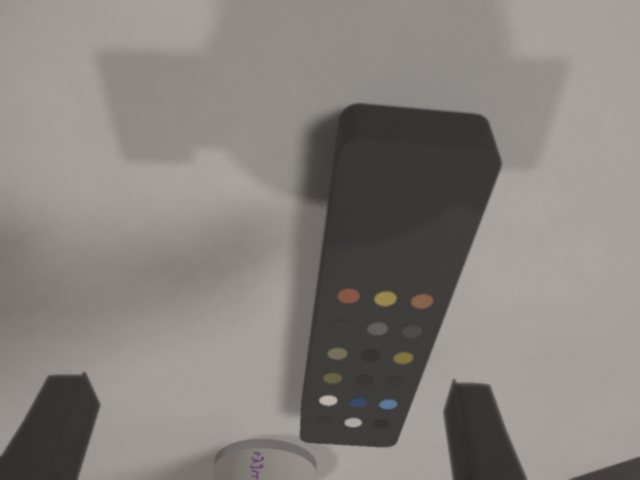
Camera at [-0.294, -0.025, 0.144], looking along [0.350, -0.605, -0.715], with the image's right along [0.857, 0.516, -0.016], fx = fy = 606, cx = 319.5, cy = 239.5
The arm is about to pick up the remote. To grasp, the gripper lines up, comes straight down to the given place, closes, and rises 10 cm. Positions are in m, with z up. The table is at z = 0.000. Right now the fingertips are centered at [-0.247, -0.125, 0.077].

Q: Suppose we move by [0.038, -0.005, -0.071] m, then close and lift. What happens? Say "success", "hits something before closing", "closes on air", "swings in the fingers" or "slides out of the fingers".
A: success

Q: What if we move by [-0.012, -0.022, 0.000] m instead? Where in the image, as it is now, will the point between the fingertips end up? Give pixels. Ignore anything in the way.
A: [177, 422]

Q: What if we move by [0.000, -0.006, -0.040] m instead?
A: [271, 266]
